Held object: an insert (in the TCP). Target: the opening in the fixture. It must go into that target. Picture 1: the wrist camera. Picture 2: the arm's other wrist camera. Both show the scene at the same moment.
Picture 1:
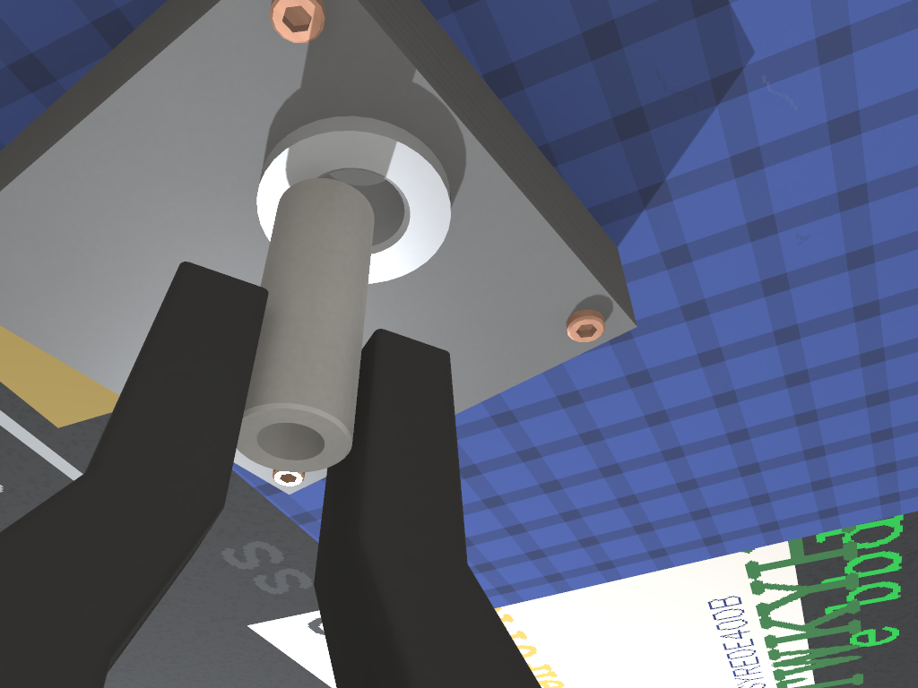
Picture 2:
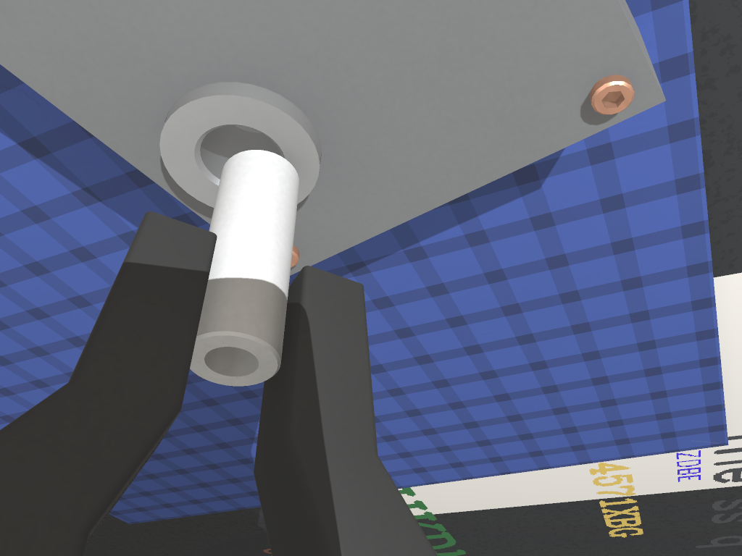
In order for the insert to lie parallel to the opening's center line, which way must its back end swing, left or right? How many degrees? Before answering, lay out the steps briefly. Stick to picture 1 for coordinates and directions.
Leading end at (326, 216)
30 mm back along its center line: (292, 430)
If it were straight, that would be at (302, 422)
The difference has a component of 9.4 px left
At about 11.02 px/mm, that's 9.4 / 11.02 = 0.9 mm
Its back end leans asin(0.9 / 30) = 2° that way, so its leading end points right
So: Right, 2°

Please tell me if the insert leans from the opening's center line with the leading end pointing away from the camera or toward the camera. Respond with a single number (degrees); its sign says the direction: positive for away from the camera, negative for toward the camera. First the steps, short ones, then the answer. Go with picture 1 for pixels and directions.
If it were straight, the insert would be seen about 39° from end-on
It's seen about 42° from end-on
Its back end leans 42 - 39 = 3° away from the camera, so its leading end points toward the camera
So: -3

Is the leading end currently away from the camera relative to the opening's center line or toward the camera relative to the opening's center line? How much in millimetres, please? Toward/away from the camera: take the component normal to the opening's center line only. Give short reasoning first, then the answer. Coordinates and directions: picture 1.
Picture 1: leading end at (326, 216), opening at (354, 213)
Picture 2: leading end at (260, 180), opening at (240, 160)
Let g be the gap along the axis, d the offset away from picture 1's camera, and s the offset to the right in picture 1
s ≈ -3.3 mm
In picture 1 it looks 0.6 mm out along the axis: 0.63 g + 0.78 d + 0.02 s = 0.6
In picture 2 it looks 2.0 mm out along the axis: 0.69 g - 0.72 d + 0.1 s = 2.0
Solving: g = 2.3 mm, d = -1.0 mm
So: Toward, 1.0 mm
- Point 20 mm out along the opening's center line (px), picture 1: (345, 335)
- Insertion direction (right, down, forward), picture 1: [-0.04, -0.74, 0.68]
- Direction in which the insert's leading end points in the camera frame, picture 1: [0.00, -0.76, 0.65]
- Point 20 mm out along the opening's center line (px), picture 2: (215, 267)
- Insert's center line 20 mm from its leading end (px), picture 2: (243, 286)
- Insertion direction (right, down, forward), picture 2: [0.04, -0.78, 0.62]
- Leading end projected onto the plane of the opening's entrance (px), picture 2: (262, 169)
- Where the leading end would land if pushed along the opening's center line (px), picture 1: (327, 203)
